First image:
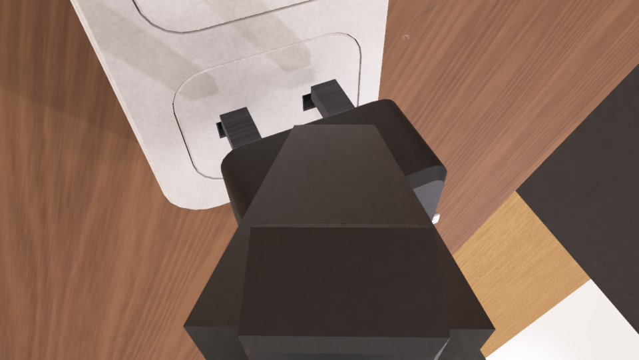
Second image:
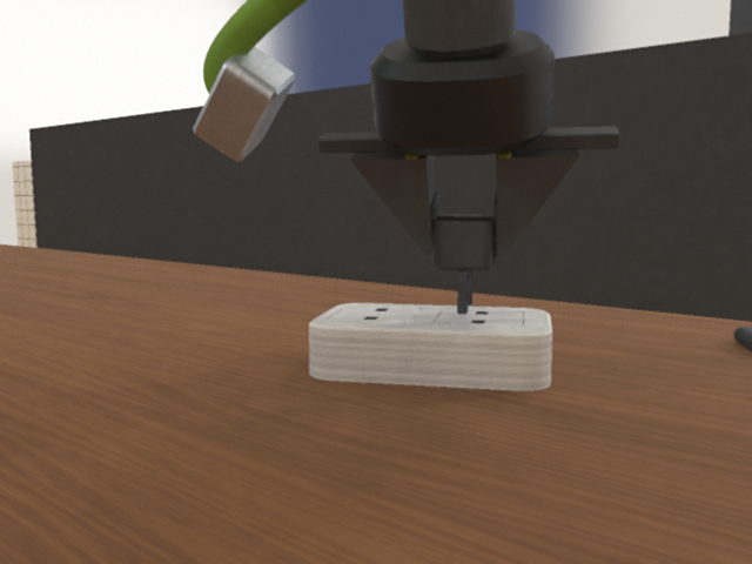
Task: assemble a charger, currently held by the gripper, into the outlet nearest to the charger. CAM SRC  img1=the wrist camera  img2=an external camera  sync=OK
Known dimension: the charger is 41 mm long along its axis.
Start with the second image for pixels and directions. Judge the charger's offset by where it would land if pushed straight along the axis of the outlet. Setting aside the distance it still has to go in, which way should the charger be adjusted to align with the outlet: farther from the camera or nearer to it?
Nearer
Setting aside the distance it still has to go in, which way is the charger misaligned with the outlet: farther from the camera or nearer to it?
Farther
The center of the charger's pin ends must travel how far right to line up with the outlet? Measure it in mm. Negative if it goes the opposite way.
6.5
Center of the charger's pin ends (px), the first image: [279, 101]
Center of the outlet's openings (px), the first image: [276, 112]
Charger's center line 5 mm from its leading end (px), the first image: [286, 115]
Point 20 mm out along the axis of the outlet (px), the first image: [307, 170]
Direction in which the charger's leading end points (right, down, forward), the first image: [-0.40, -0.72, 0.56]
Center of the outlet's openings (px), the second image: [480, 317]
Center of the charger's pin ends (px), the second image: [465, 309]
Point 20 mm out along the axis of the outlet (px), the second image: [480, 271]
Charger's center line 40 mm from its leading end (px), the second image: [466, 216]
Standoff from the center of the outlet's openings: 3.4 mm
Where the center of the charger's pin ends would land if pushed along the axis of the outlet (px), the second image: [465, 316]
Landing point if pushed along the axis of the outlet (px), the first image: [273, 92]
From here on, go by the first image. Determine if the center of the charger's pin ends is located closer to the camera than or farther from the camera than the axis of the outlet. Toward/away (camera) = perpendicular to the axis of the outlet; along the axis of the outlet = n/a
Closer
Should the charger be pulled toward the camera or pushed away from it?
pushed
